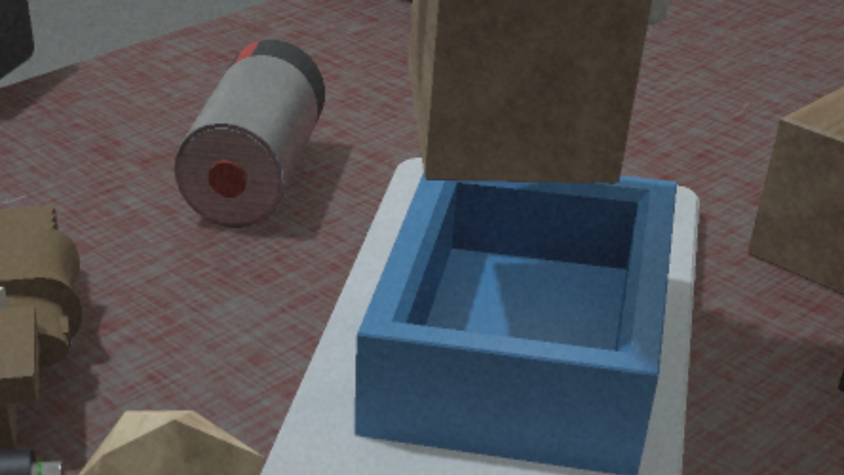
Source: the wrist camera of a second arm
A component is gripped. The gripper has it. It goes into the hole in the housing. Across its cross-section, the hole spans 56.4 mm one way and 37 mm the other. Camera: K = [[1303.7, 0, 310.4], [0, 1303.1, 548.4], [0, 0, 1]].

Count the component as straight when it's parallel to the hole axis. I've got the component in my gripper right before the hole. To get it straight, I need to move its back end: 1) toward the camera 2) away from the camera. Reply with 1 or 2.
1
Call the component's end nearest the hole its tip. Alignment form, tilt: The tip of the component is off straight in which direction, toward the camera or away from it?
The tip is off straight by 2° toward the camera.
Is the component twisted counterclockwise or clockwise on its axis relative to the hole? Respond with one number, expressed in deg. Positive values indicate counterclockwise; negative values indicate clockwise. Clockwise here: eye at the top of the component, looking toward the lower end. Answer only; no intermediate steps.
14
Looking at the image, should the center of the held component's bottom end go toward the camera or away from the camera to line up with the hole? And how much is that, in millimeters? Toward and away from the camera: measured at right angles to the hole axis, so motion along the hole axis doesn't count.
toward, 6.5 mm
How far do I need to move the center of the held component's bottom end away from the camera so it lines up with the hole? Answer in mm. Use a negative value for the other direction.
-6.5
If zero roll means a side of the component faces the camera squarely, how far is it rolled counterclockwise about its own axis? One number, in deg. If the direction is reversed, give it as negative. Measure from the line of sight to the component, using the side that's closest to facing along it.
9
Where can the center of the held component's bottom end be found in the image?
(504, 121)
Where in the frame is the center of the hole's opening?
(530, 250)
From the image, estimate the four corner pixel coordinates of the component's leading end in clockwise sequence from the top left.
(411, 68), (569, 71), (614, 183), (427, 180)
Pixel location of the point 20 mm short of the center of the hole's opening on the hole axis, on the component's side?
(542, 150)
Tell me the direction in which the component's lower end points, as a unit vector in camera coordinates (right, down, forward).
[-0.02, 0.76, 0.65]
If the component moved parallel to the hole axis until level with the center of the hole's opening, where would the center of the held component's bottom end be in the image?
(493, 231)
